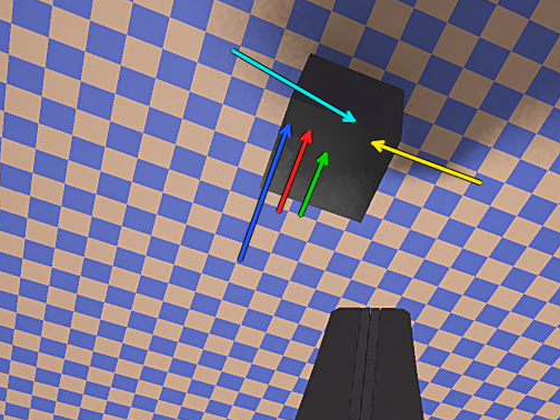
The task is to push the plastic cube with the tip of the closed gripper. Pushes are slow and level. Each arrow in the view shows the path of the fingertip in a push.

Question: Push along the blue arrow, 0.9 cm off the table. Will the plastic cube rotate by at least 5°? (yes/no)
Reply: yes
